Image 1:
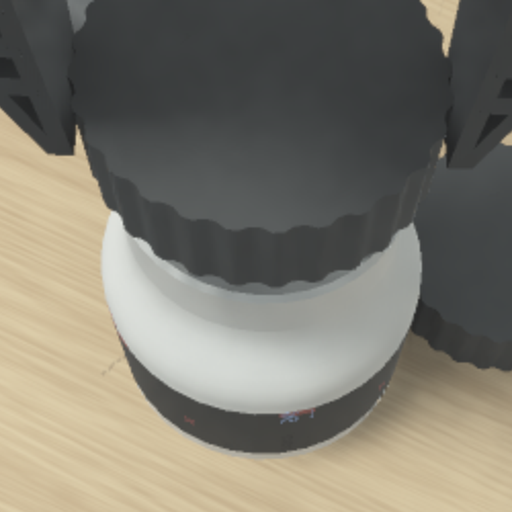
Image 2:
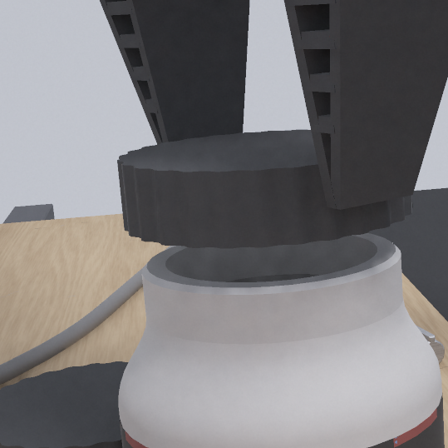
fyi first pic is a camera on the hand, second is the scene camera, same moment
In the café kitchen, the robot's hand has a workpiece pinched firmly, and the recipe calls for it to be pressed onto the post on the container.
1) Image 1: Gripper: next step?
It's lined up and straight, so slide it straight on.
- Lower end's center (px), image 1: (263,136)
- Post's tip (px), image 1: (264,170)
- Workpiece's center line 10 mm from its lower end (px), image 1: (264,88)
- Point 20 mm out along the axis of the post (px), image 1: (264,77)
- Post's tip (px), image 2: (272,254)
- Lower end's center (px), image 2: (270,215)
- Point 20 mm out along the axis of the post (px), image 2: (265,155)
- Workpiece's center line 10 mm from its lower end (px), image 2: (266,165)
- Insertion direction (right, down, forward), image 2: [0.05, 0.97, 0.23]
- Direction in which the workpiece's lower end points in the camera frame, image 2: [0.05, 0.97, 0.23]
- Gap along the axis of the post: 8.1 mm
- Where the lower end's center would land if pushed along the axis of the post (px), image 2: (272,254)
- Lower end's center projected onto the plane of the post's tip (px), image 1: (263,170)
